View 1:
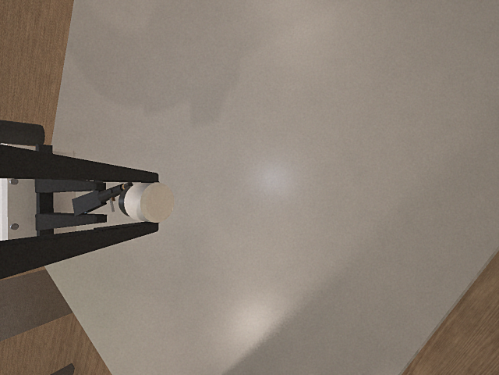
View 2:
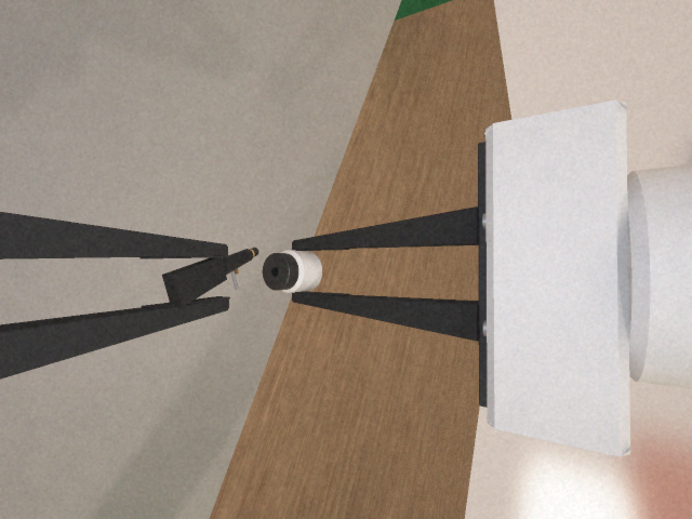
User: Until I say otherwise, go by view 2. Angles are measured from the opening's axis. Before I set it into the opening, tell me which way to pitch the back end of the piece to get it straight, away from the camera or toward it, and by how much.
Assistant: Away from the camera by 13°
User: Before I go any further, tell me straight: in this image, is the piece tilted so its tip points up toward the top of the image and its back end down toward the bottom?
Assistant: Yes
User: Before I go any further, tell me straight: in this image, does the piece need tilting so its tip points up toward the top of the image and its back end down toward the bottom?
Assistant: No
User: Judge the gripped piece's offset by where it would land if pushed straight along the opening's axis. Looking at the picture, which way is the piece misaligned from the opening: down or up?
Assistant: Up
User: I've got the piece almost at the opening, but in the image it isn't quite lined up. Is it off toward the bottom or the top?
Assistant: top
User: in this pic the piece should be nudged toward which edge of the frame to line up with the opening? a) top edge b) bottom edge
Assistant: b
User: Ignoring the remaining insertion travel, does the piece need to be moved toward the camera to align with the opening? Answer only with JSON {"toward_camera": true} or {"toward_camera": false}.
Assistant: {"toward_camera": true}
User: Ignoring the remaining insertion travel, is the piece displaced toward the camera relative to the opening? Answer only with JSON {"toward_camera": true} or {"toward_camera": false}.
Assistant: {"toward_camera": false}
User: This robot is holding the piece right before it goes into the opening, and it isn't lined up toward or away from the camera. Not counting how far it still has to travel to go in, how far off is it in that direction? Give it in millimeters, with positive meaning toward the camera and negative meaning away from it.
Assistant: -3.8 mm
